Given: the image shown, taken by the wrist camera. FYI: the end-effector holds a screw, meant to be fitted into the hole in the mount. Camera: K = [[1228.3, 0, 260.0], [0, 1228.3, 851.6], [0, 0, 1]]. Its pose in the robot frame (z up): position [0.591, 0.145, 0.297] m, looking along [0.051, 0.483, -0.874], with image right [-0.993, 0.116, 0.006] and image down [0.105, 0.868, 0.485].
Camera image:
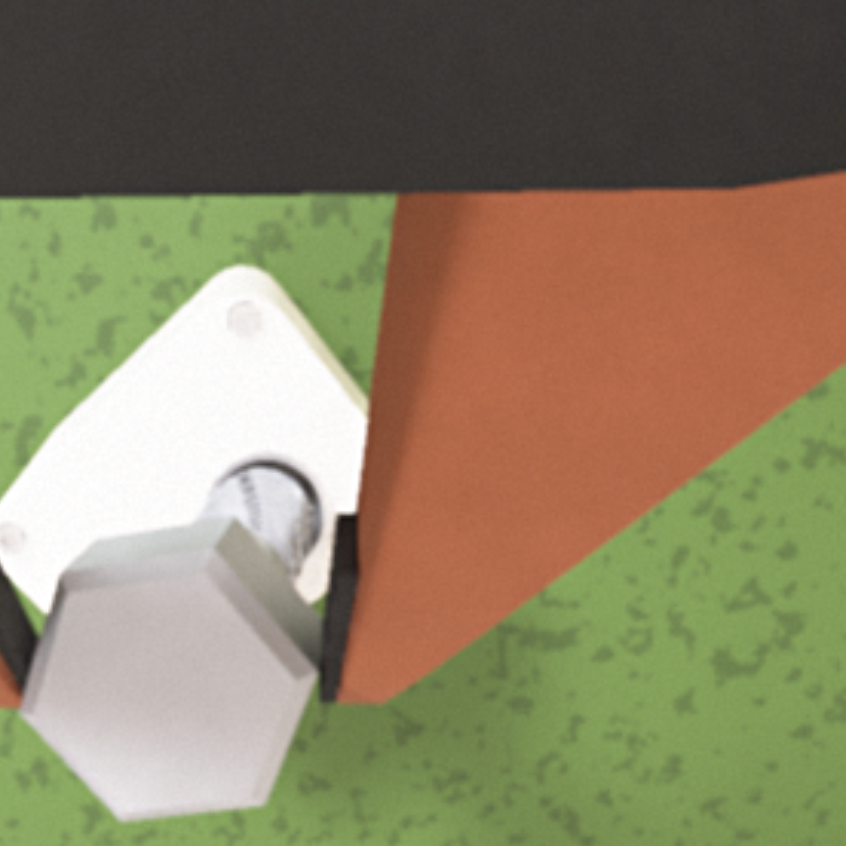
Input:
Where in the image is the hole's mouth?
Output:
(266, 518)
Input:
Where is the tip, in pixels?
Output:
(260, 524)
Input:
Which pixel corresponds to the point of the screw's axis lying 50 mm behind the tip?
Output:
(216, 602)
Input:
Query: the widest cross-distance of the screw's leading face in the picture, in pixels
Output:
103 px
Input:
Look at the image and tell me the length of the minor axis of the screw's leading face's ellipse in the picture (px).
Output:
99 px
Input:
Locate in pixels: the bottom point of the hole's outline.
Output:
(266, 575)
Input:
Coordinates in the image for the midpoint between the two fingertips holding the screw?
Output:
(184, 680)
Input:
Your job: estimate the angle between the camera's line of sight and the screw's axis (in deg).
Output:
14°
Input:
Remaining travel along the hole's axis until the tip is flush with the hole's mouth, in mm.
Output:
Can't tell exactly from nearly end-on: roughly 0 to 17 mm. A side view would help.
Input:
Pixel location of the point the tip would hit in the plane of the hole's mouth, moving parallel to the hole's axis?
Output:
(260, 518)
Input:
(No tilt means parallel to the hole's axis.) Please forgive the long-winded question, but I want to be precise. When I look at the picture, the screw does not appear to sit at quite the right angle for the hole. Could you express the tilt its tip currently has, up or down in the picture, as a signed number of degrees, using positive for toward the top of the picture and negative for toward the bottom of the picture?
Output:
-2°
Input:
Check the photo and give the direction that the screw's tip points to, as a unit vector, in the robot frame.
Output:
[-0.13, 0.04, -0.99]
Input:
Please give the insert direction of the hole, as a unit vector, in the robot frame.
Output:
[0.00, 0.00, -1.00]
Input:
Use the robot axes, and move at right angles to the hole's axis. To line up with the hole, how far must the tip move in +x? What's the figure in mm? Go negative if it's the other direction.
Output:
-1.1
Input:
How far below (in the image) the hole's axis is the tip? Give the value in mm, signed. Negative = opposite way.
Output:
0.0
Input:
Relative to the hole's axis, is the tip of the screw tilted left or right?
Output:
Right
